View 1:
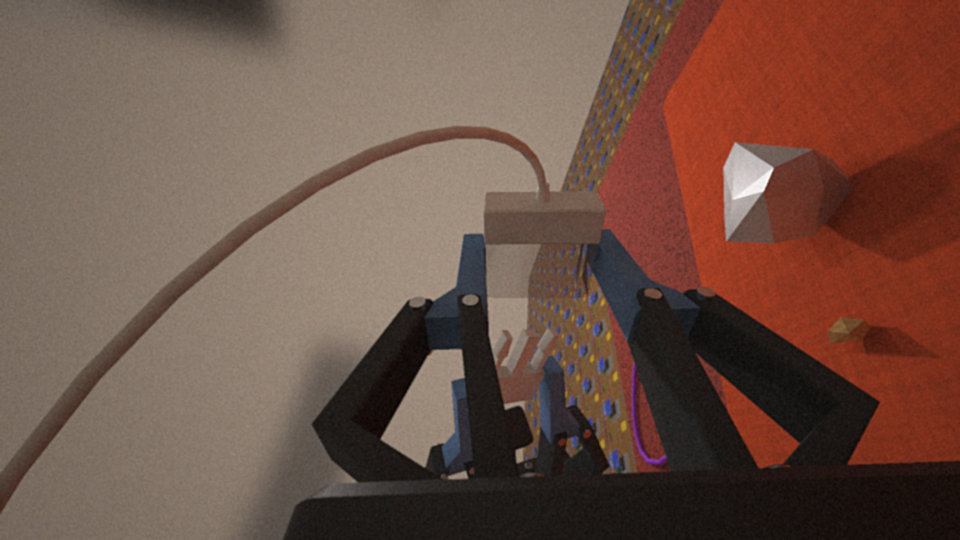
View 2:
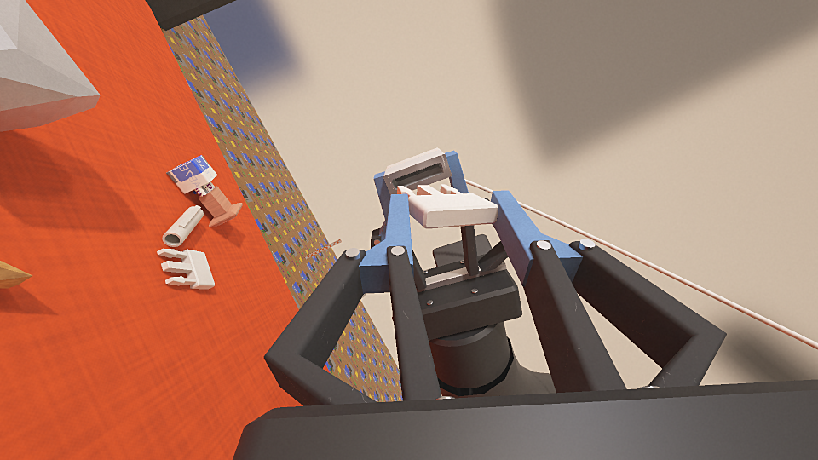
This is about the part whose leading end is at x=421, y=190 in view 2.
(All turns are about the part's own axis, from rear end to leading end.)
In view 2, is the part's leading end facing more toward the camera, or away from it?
Away
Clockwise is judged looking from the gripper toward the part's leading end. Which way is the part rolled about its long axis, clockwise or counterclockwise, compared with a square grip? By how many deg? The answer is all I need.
Clockwise, 5 degrees
